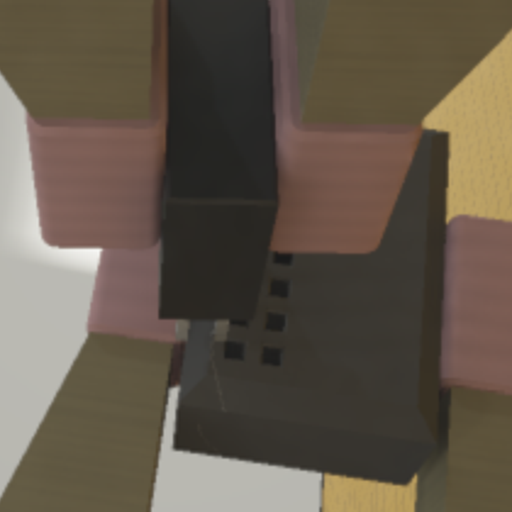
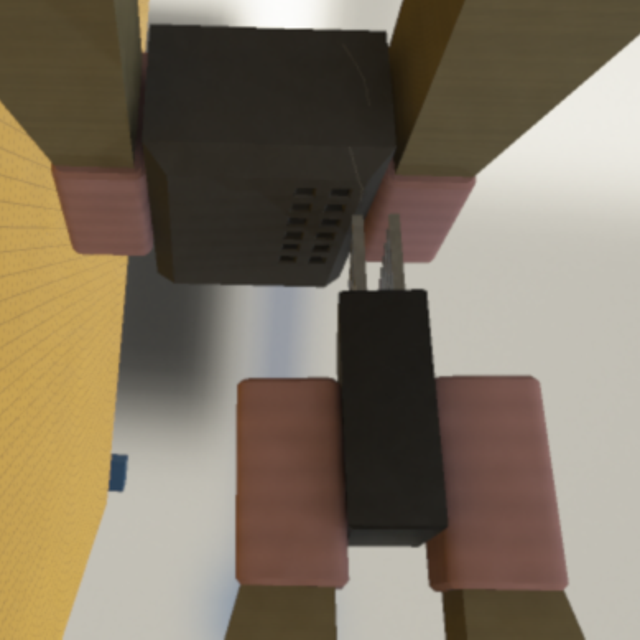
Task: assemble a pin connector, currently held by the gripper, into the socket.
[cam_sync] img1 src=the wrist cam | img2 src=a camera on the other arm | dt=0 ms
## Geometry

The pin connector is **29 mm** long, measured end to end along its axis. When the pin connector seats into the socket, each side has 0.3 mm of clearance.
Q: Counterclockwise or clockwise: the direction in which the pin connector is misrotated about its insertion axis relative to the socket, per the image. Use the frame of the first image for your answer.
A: counterclockwise

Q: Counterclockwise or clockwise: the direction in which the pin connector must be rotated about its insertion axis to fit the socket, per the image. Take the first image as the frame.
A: clockwise
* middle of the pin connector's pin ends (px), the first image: (199, 249)
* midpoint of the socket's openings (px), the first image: (263, 268)
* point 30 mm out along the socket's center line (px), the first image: (302, 92)
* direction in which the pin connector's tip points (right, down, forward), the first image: [-0.02, 0.49, 0.87]
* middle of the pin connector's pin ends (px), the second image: (371, 251)
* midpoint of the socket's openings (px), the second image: (311, 229)
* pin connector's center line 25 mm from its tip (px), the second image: (386, 495)
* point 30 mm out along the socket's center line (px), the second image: (320, 522)
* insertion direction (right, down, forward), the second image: [0.02, -0.91, 0.42]
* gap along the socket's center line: 2.5 mm
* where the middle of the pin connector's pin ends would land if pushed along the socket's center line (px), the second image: (370, 230)
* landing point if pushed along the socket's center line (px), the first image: (198, 261)
